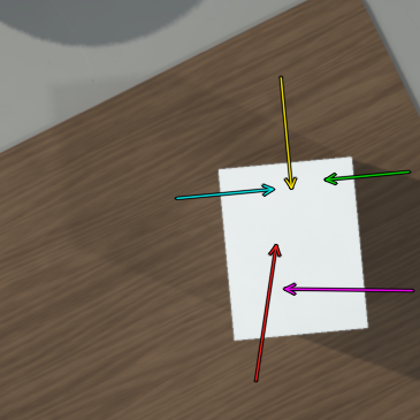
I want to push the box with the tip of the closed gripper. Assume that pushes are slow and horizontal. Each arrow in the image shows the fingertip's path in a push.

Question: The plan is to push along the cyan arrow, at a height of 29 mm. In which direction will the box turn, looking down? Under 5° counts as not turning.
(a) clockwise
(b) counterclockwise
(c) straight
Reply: a
